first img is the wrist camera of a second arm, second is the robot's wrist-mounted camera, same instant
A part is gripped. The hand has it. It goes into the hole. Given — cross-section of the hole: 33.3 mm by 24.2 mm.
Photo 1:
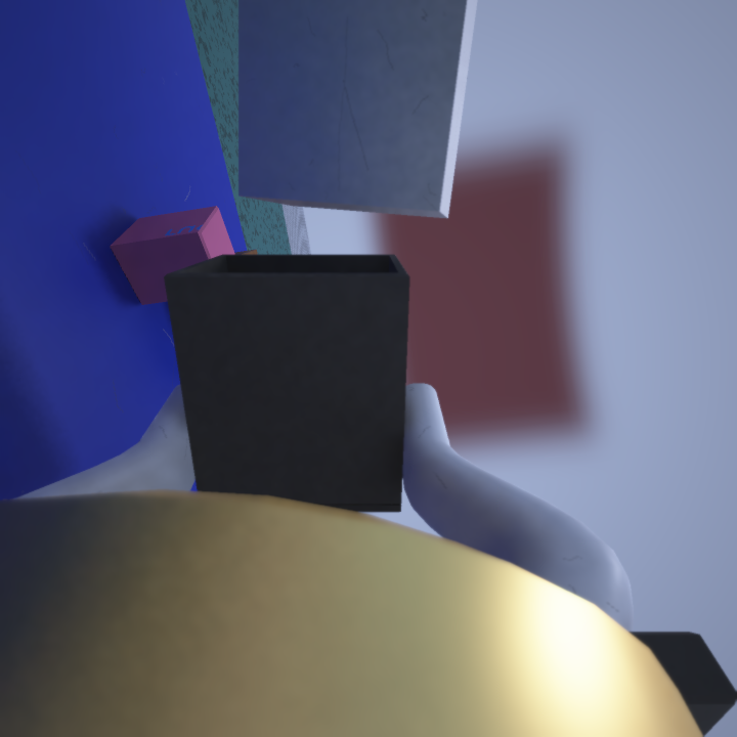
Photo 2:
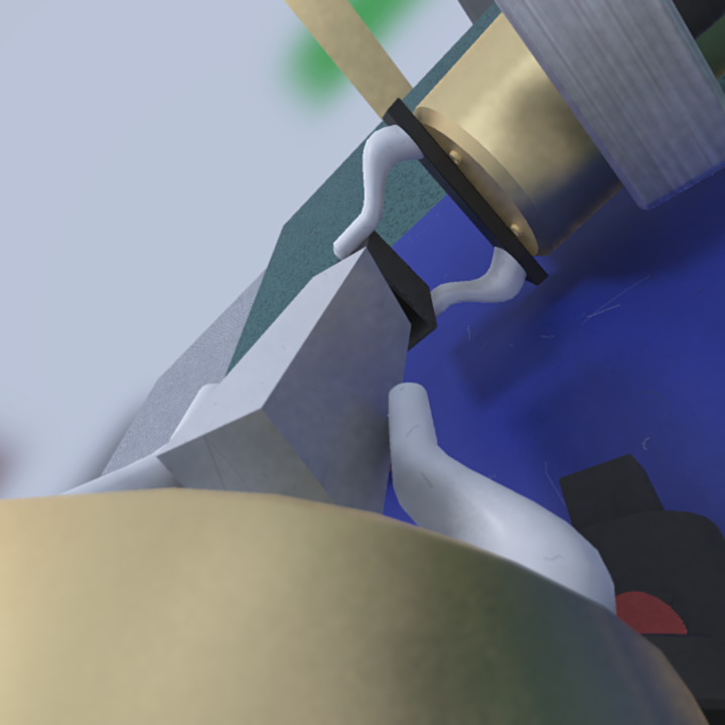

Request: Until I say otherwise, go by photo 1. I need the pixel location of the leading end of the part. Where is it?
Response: (352, 208)
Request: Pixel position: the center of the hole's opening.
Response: (299, 262)
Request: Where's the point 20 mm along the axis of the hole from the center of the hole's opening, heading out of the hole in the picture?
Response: (293, 136)
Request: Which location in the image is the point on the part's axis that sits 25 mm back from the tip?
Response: (366, 24)
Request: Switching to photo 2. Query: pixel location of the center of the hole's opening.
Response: (374, 318)
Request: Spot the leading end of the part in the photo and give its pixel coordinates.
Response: (362, 301)
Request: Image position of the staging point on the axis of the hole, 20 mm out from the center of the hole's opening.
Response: (371, 344)
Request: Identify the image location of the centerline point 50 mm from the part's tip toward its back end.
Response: (326, 378)
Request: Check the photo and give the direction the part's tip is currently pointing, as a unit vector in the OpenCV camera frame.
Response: [0.17, -0.46, 0.87]
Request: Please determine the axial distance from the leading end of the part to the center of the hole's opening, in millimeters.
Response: 9.1 mm
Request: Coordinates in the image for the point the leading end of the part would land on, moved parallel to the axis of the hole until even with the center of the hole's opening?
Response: (364, 291)
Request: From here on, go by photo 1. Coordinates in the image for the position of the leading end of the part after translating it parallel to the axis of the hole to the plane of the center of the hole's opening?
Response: (353, 266)
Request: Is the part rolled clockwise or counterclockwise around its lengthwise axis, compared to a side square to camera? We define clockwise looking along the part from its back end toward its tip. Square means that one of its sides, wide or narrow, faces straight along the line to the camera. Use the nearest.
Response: Clockwise
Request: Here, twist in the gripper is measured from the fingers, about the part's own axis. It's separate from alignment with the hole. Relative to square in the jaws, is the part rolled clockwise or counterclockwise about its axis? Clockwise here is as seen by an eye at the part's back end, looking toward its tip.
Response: Counterclockwise
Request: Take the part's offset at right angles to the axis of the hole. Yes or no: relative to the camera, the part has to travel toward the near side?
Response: No
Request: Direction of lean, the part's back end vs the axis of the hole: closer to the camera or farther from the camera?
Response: Farther
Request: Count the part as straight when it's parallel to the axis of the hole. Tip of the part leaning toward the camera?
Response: Yes
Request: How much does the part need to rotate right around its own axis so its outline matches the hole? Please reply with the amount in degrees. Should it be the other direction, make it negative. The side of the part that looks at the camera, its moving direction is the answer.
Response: 14
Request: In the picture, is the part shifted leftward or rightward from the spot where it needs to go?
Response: It's shifted rightward.
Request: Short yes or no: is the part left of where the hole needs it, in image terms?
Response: No
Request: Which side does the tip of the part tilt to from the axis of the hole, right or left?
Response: Left
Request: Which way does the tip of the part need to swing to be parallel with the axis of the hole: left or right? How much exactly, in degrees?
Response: Right, 5 degrees
